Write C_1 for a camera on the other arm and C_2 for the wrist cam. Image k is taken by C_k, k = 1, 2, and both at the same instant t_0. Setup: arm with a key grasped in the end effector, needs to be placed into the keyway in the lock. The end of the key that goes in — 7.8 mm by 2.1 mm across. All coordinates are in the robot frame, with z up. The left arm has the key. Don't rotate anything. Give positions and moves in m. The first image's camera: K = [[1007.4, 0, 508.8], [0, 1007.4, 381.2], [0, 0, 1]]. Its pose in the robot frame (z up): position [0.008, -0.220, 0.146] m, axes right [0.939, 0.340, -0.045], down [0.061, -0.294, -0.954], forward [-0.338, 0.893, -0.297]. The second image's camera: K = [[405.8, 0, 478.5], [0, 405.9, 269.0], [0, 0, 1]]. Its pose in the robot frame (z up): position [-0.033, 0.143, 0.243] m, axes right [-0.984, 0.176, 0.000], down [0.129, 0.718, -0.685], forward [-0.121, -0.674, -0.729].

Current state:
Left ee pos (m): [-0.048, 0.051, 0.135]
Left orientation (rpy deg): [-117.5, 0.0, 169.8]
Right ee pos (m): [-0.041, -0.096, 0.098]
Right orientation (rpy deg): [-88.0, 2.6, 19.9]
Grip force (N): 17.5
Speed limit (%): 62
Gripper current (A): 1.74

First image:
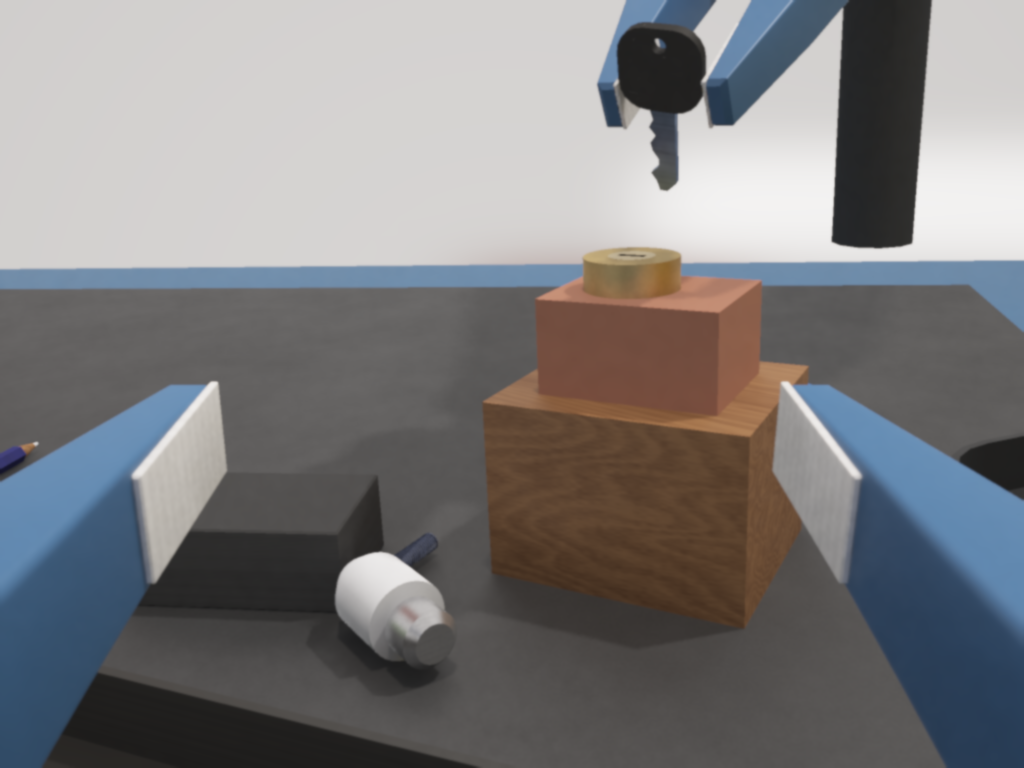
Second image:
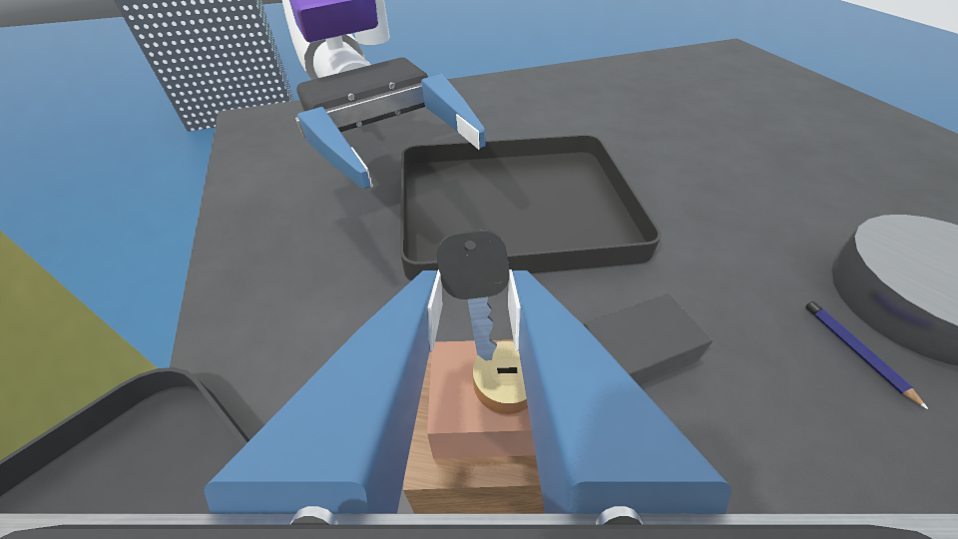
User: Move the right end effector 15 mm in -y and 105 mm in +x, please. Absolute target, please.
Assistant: [0.064, -0.111, 0.098]
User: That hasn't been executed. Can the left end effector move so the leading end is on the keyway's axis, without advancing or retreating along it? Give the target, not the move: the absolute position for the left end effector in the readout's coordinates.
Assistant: [-0.057, 0.047, 0.135]
